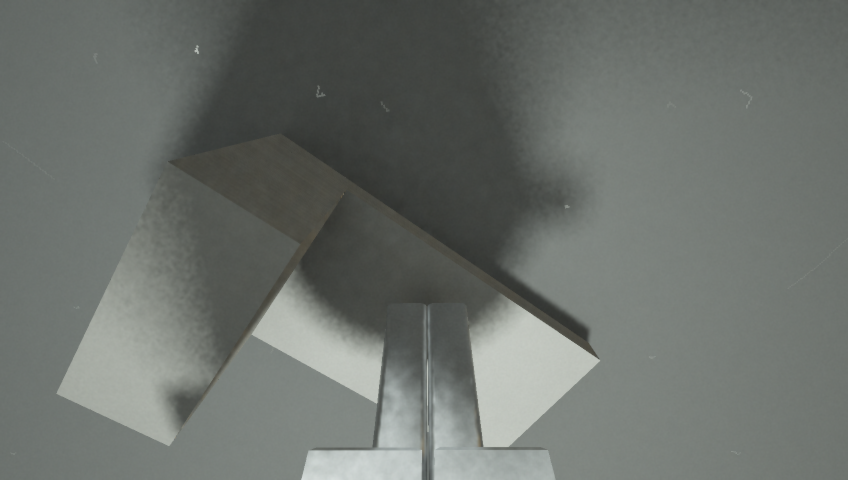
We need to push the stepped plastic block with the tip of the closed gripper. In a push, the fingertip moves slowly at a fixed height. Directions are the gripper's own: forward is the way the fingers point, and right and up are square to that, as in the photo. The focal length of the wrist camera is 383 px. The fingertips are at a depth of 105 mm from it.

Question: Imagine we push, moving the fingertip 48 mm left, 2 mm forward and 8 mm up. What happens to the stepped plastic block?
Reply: It slides along with almost no turn.
